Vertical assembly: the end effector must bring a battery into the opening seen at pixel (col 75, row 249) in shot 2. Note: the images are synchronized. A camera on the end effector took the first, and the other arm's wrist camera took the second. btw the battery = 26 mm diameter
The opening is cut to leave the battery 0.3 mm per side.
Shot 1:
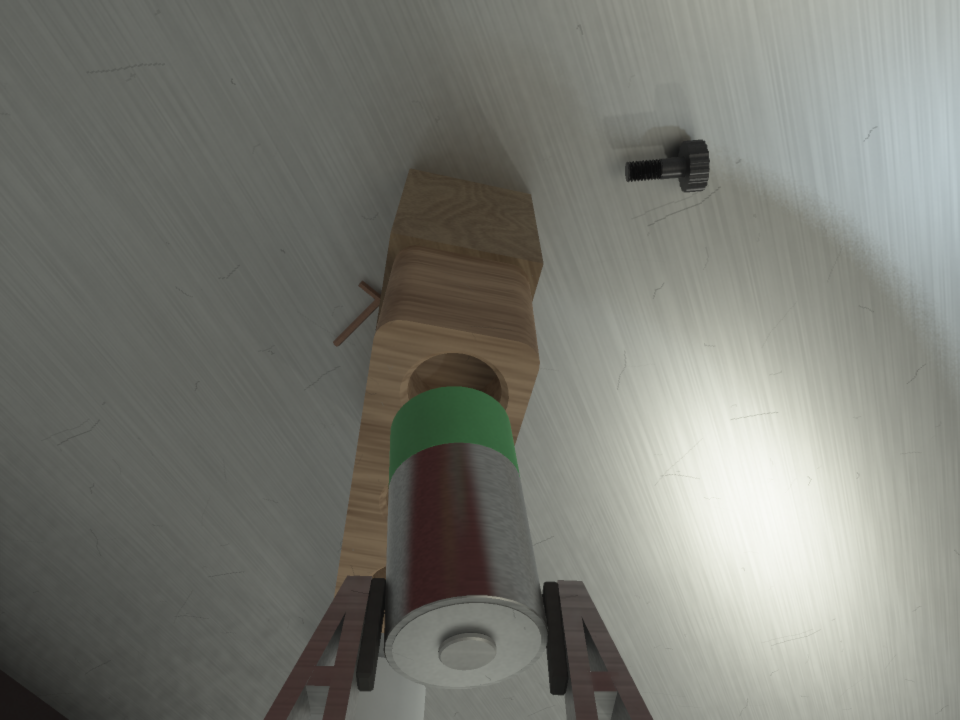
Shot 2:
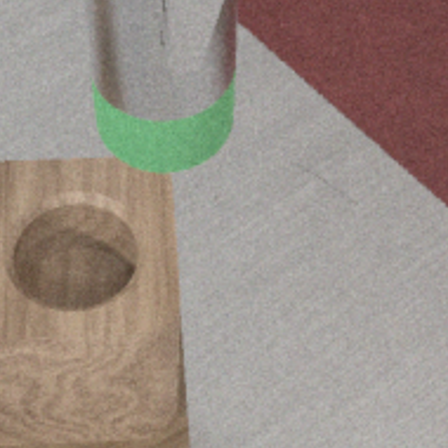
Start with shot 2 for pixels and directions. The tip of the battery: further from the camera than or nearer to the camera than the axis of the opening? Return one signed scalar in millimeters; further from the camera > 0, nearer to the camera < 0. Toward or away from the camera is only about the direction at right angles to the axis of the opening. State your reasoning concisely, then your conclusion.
Shot 2: tip at [164, 115], opening at [75, 249]
Shot 1: tip at [450, 432], opening at [454, 396]
Let g be the gap along the axis, d the offset away from shot 2's camera, and s the offset to the right in shot 2
s ≈ 18.8 mm
In shot 2 it looks 23.5 mm out along the axis: 0.56 g + 0.82 d - 0.05 s = 23.5
In shot 1 it looks -0.3 mm across the axis (right is positive): -0.99 d + 0.14 s = -0.3
Solving: g = 39.3 mm, d = 3.0 mm
Final answer: 3.0
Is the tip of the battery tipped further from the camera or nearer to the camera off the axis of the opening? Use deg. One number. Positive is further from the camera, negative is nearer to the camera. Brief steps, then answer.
Tip at [164, 115]
20 mm back along its center line: [162, 51]
If it were straight, that would be at [165, 42]
The difference has a component of 8.1 px nearer to the camera
At about 4.12 px/mm, that's 8.1 / 4.12 = 2.0 mm
Its back end leans asin(2.0 / 20) = 6° that way, so its tip points further from the camera
Final answer: 6
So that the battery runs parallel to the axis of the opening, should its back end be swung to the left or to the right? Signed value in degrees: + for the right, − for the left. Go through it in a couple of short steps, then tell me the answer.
Tip at [164, 115]
20 mm back along its center line: [162, 51]
If it were straight, that would be at [165, 42]
The difference has a component of 4.0 px to the left
At about 5.67 px/mm, that's 4.0 / 5.67 = 0.7 mm
Its back end leans asin(0.7 / 20) = 2° that way, so its tip points to the right
Final answer: 2
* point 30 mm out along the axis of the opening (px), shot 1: [449, 469]
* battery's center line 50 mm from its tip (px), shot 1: [467, 647]
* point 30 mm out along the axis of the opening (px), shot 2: [68, 161]
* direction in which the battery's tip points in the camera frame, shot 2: [0.02, 0.56, 0.83]
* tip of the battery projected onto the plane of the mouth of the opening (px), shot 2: [163, 234]
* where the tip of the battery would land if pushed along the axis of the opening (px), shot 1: [456, 338]
